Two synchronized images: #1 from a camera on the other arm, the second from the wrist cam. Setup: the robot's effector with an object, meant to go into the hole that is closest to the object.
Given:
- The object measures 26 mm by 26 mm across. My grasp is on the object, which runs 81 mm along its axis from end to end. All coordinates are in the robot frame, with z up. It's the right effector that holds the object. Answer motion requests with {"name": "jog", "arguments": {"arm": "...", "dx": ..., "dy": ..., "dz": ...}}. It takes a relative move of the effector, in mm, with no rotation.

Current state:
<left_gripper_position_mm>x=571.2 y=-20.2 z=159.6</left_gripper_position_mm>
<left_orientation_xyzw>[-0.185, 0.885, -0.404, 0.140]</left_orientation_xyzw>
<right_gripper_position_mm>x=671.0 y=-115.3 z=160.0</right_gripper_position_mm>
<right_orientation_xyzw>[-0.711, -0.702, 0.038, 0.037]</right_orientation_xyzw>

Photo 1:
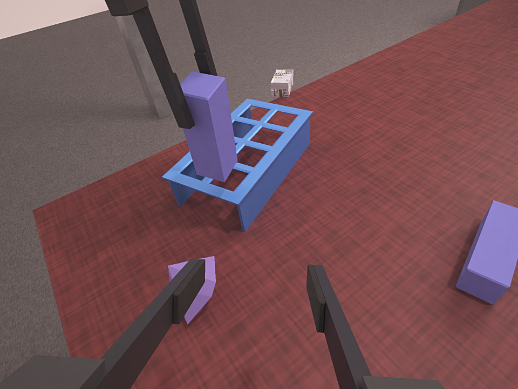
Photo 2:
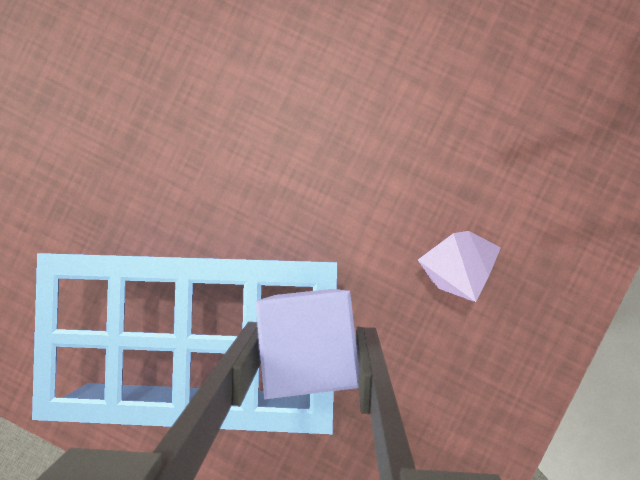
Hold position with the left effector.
{"name": "jog", "arguments": {"arm": "left", "dx": 0.0, "dy": 0.0, "dz": 0.0}}
